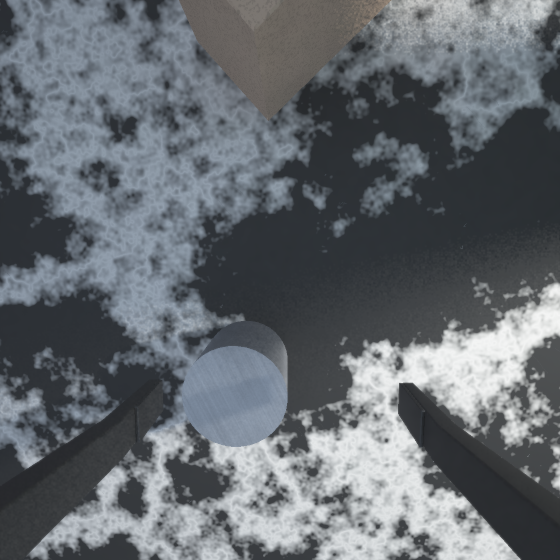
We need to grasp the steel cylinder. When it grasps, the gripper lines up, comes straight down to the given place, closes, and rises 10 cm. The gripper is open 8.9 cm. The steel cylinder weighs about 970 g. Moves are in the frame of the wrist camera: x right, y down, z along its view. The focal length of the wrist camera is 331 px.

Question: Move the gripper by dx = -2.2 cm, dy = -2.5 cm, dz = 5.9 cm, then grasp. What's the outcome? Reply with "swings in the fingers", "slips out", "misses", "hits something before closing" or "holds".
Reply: misses
